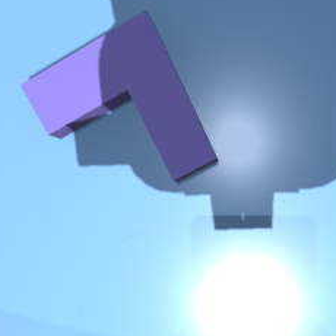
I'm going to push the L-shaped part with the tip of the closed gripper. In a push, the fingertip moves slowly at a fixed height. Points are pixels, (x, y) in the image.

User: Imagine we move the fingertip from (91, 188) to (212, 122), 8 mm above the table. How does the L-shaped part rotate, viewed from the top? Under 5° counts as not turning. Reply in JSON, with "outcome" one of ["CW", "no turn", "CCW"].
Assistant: {"outcome": "CCW"}
